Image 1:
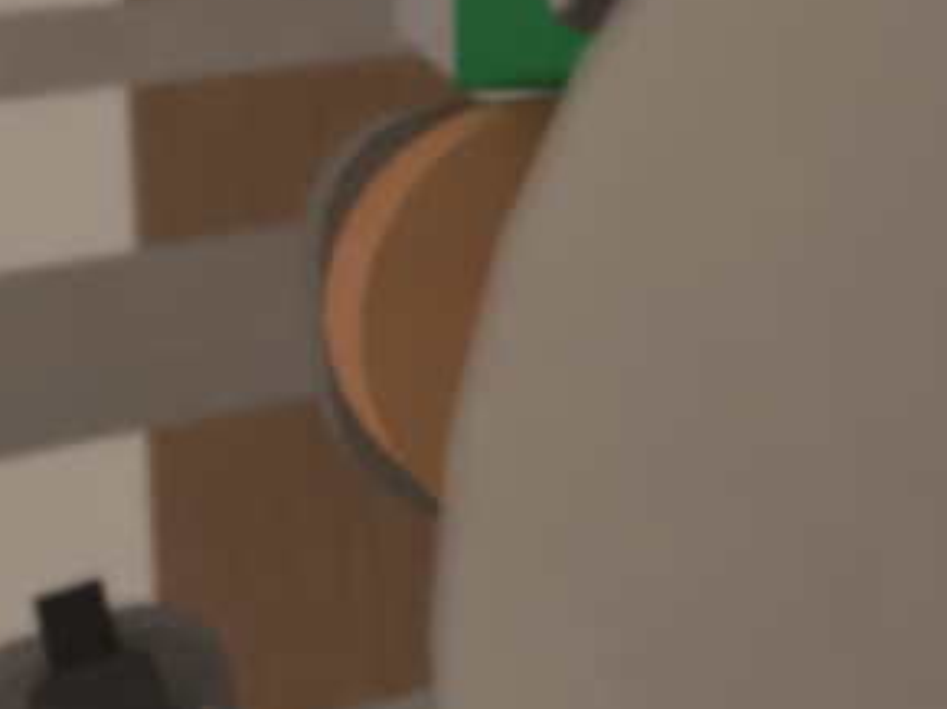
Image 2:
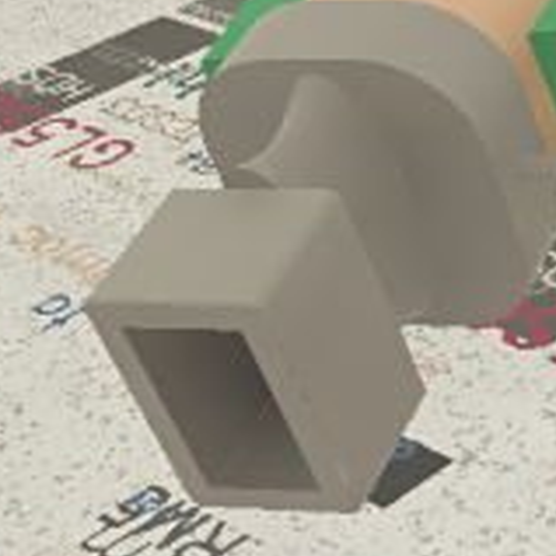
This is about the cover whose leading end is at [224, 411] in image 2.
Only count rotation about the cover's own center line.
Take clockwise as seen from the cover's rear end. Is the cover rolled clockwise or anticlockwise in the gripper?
Anticlockwise
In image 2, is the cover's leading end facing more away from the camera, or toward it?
Toward
